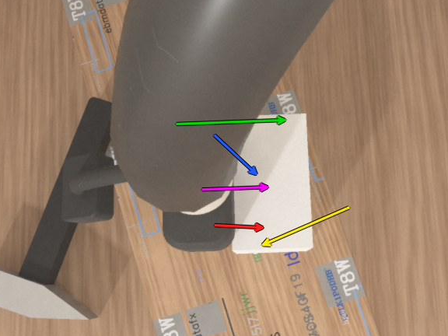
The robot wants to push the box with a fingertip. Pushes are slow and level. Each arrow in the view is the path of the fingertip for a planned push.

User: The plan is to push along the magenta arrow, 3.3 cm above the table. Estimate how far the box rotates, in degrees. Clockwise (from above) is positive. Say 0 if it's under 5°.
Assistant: 0
